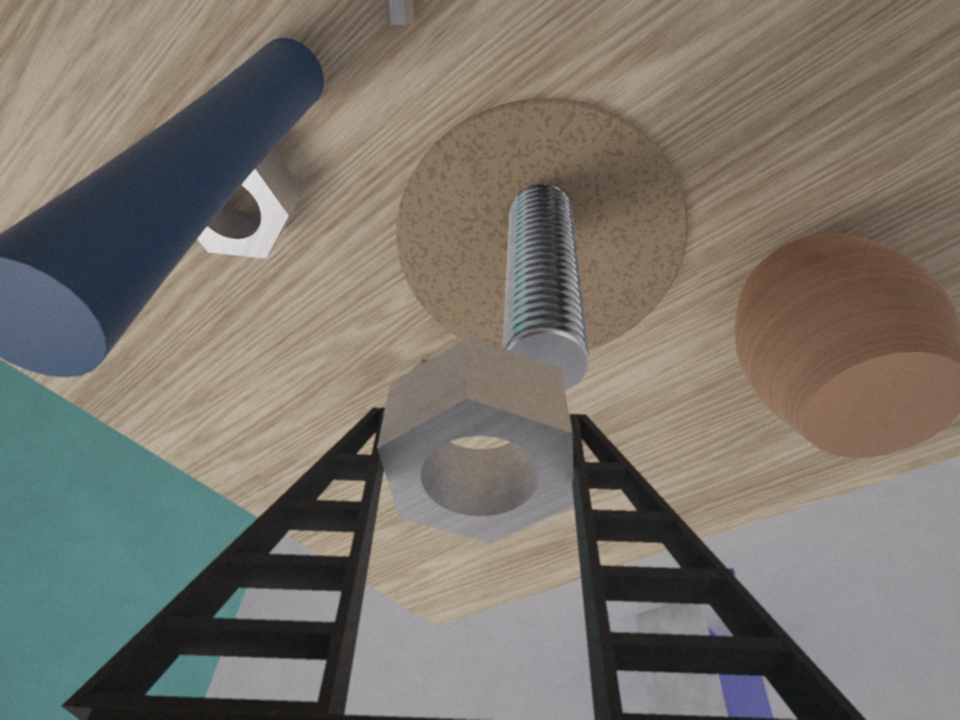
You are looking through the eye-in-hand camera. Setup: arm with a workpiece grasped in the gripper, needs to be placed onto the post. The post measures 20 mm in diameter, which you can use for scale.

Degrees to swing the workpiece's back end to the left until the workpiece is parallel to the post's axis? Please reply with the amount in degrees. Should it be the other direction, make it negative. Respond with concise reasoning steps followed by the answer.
Leading end at [480, 412]
10 mm back along its center line: [480, 449]
If it were straight, that would be at [476, 451]
The difference has a component of 3.3 px to the right
At about 5.48 px/mm, that's 3.3 / 5.48 = 0.6 mm
Its back end leans asin(0.6 / 10) = 3° that way, so its leading end points to the left
So: 3
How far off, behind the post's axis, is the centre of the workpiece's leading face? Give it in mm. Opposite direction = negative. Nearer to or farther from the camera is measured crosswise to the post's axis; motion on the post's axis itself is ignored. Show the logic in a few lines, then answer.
Leading end at [480, 412], post at [545, 365]
Gap along the axis ≈ 19.4 mm
Pushed straight on, it lands at [485, 349]
Its miss has a component of 14.8 px toward the viewer
Scale that way ≈ 3.45 px/mm
Offset = 14.8 / 3.45 = 4.3 mm
So: -4.3
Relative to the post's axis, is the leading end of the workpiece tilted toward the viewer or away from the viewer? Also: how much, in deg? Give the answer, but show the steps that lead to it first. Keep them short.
If it were straight, the workpiece would be seen about 46° from end-on
It's seen about 42° from end-on
Its back end leans 46 - 42 = 4° toward the viewer, so its leading end points away from the viewer
So: Away, 4 degrees
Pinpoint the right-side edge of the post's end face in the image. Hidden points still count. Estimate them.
[586, 366]
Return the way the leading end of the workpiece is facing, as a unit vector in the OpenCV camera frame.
[0.01, -0.61, 0.79]
